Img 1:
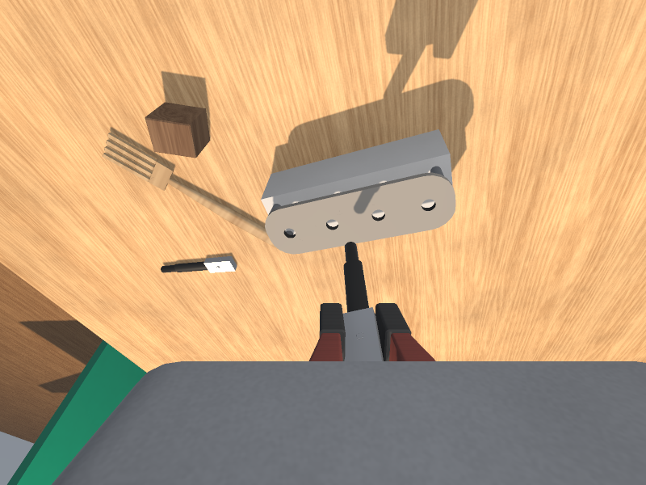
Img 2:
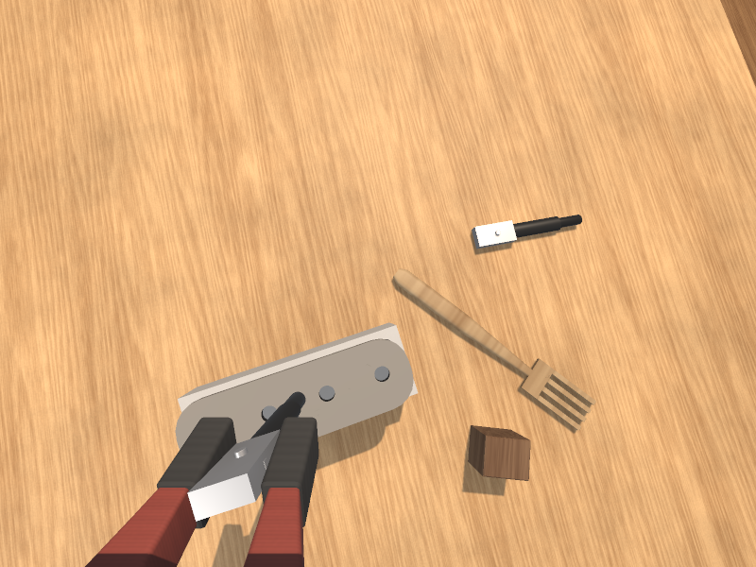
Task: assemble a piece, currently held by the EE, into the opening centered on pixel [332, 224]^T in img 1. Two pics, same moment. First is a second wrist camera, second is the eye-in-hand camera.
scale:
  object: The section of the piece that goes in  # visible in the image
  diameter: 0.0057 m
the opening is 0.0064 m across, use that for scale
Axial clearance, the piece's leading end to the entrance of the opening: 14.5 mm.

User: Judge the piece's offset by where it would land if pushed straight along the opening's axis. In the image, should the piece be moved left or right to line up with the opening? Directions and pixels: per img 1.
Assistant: Left

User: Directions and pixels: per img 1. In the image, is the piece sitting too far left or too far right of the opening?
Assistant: Right

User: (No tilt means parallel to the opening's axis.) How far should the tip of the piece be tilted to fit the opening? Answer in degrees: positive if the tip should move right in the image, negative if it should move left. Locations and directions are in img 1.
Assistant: +7°

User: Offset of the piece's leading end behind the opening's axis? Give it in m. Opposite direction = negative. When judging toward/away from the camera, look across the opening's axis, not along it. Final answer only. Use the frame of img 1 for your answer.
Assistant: 0.0011

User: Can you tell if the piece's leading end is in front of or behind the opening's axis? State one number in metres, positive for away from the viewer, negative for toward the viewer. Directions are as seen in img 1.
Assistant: 0.0011

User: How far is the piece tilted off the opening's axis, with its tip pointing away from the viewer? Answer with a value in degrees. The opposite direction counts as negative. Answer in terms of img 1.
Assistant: 1

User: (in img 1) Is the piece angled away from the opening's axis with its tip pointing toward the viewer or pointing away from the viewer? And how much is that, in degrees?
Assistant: 1 degree away
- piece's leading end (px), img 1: (350, 246)
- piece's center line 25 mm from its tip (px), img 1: (355, 283)
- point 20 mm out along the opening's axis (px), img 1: (328, 249)
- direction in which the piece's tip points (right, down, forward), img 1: [0.00, -0.59, 0.81]
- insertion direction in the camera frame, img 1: [0.12, -0.60, 0.79]
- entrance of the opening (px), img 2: (326, 393)
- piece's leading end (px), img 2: (297, 399)
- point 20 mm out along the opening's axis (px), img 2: (325, 407)
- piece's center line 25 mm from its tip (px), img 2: (278, 423)
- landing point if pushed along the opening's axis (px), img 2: (301, 389)
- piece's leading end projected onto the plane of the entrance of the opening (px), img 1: (351, 228)

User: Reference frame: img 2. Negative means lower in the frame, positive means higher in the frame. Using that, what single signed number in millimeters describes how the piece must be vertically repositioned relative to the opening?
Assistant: -1.7 mm

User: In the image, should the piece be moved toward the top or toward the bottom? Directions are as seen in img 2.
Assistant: Bottom
